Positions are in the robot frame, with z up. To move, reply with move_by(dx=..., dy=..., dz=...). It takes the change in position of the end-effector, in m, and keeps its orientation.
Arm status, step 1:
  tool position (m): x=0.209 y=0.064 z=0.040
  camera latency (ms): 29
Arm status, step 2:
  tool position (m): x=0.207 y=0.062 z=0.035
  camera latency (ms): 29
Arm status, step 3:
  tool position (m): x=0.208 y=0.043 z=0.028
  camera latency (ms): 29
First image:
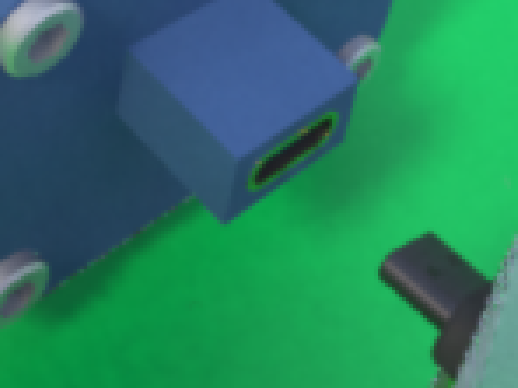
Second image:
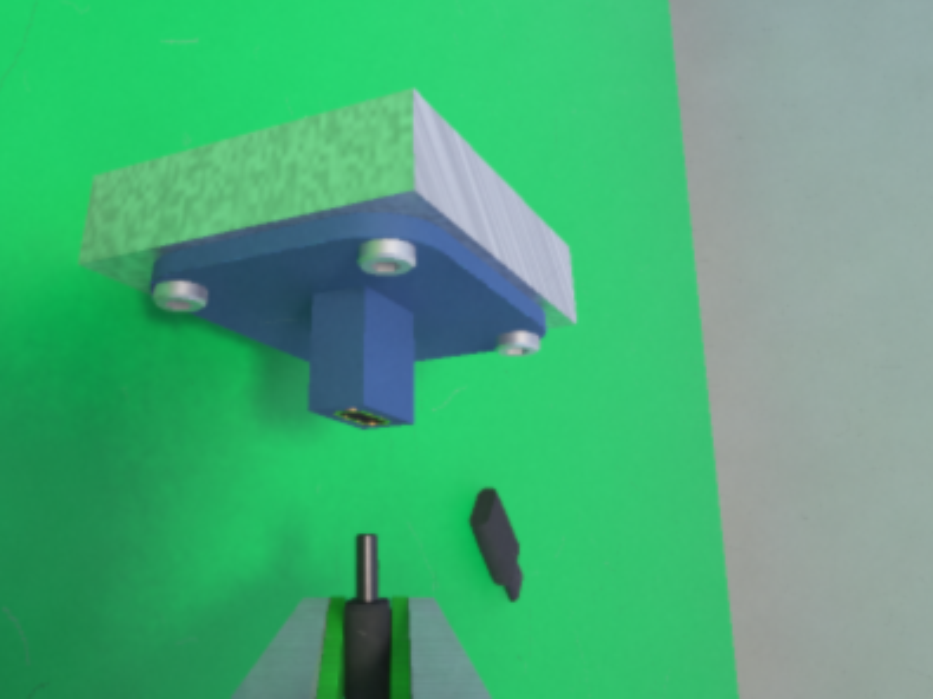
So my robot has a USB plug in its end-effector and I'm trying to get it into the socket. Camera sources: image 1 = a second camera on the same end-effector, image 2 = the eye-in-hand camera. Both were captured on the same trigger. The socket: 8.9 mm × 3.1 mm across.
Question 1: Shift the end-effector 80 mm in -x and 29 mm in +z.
move_by(dx=-0.080, dy=0.000, dz=0.029)

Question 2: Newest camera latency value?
29 ms

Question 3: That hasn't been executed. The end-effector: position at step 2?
x=0.207 y=0.062 z=0.035
